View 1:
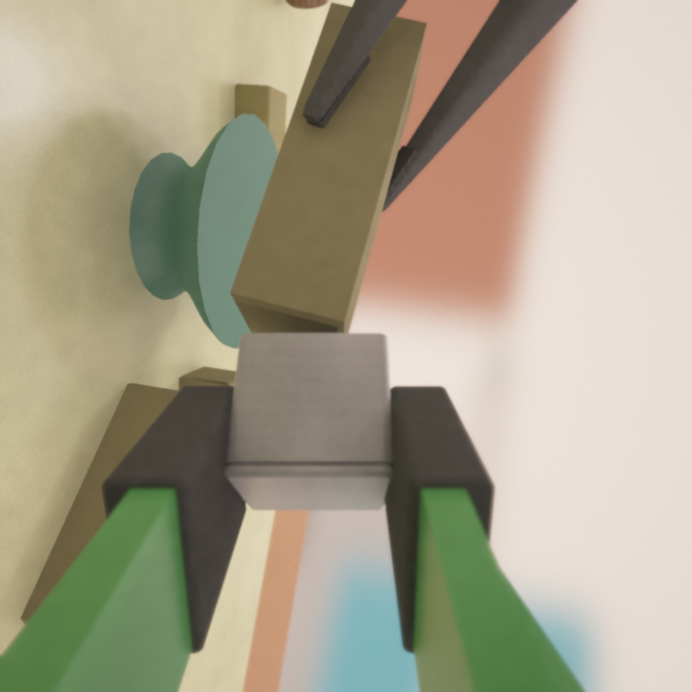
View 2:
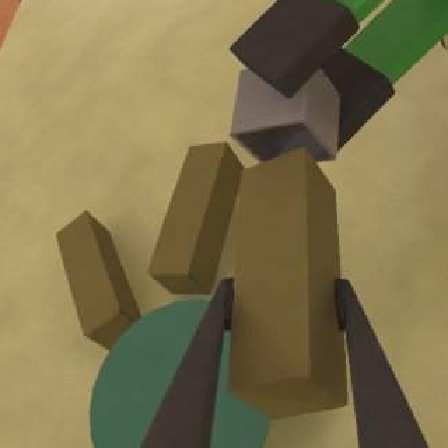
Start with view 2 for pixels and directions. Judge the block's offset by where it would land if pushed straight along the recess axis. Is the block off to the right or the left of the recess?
It's off to the right.

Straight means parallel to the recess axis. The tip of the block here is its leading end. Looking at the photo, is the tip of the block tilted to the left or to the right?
To the left.

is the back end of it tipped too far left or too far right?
right

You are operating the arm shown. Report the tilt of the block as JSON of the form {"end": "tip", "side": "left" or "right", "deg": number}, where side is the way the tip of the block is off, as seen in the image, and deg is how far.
{"end": "tip", "side": "left", "deg": 4}

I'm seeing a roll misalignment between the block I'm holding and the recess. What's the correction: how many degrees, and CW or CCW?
3° CW

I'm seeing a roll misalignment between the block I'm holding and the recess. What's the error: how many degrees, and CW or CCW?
3° CCW

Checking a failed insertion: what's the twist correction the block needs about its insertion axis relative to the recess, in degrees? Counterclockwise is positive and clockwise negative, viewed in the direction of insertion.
-3°

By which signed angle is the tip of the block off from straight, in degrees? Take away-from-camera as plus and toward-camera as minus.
+19°

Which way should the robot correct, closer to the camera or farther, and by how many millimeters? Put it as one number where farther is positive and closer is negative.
-4.9 mm

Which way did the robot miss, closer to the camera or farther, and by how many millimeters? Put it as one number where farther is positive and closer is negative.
+4.9 mm

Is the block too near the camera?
No

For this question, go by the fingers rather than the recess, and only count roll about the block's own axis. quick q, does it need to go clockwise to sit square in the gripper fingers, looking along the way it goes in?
yes

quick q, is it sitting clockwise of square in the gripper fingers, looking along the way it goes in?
no
